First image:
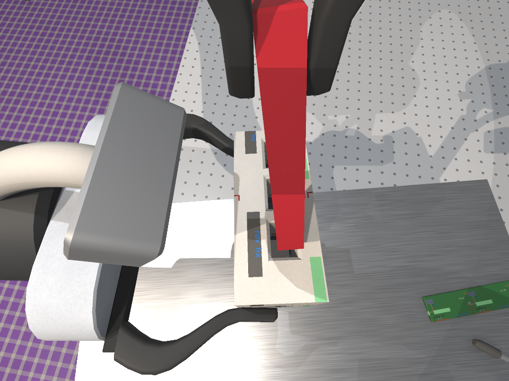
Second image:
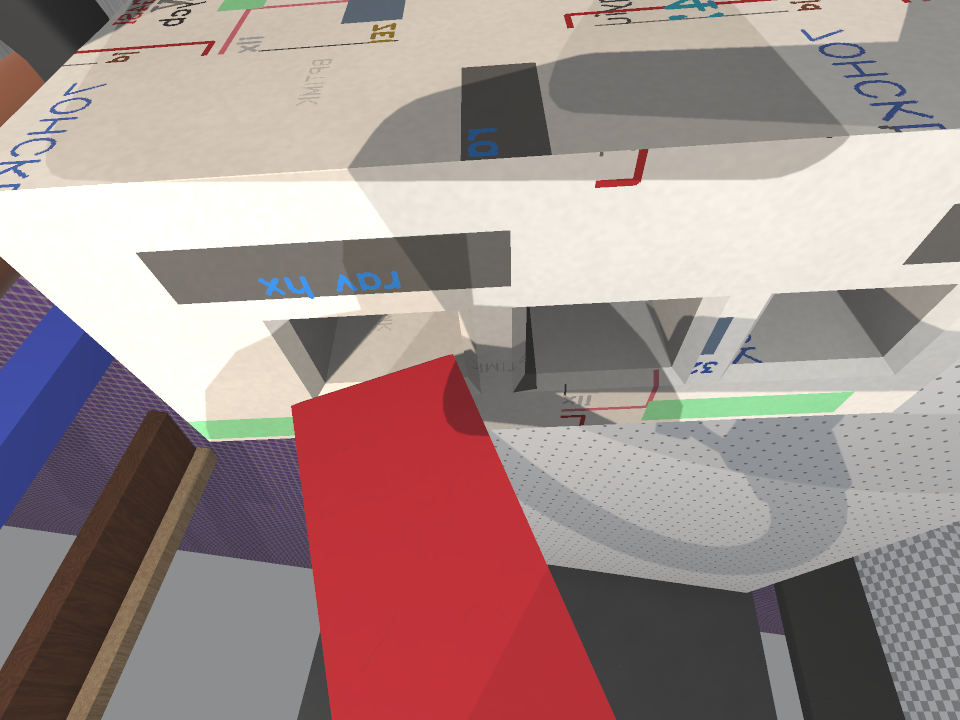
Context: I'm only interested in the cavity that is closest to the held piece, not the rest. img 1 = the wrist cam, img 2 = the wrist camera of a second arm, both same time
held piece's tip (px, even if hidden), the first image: (288, 235)
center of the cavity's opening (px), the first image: (283, 238)
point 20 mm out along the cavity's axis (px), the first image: (287, 223)
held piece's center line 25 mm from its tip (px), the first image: (286, 193)
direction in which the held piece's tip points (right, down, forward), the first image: [0.12, 0.70, 0.70]
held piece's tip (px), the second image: (385, 406)
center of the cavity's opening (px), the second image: (383, 361)
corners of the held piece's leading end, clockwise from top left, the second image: (300, 401), (444, 356), (455, 410), (331, 452)
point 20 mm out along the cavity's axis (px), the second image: (359, 571)
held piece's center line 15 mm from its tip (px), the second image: (426, 547)
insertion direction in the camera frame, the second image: [-0.02, -0.82, 0.58]
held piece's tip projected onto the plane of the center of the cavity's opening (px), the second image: (388, 372)
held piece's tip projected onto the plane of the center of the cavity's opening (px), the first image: (287, 237)
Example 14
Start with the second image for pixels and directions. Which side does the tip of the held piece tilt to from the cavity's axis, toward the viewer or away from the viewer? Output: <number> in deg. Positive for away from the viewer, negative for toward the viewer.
11
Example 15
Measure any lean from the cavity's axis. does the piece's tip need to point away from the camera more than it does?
no
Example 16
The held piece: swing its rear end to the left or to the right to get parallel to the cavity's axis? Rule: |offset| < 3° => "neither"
left
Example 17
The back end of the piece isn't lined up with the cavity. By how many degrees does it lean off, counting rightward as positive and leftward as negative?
+17°
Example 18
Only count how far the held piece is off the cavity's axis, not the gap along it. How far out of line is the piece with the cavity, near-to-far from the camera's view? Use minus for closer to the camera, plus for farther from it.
+1.9 mm
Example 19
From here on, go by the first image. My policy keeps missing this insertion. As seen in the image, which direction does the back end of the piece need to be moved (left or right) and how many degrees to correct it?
Right, 12 degrees
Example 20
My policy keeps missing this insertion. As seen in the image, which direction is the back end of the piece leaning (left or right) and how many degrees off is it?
Left, 12 degrees
